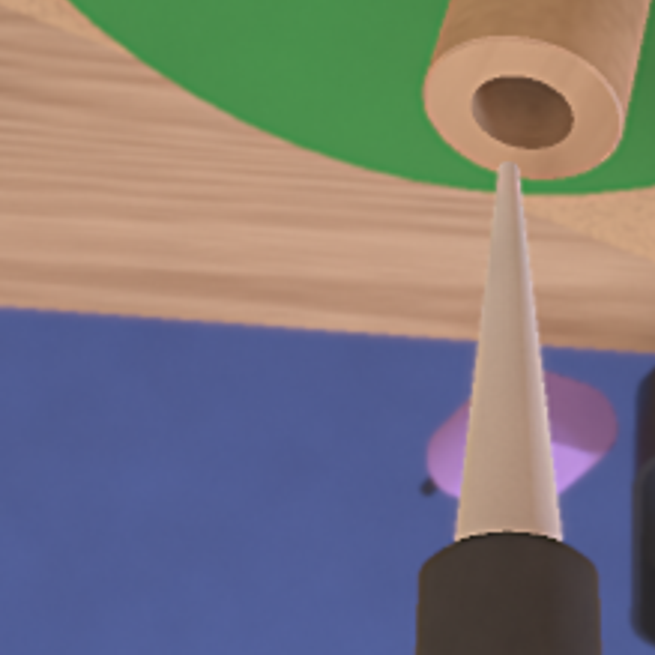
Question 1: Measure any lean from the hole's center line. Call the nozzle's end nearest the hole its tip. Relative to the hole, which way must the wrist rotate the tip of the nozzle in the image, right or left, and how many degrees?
Right, 11 degrees

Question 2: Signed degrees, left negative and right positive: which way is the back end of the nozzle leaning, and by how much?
+11°

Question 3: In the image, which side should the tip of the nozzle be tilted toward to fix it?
Right

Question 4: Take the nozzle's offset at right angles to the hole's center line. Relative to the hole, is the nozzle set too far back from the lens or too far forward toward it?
Too far back from the lens, 1.4 mm.
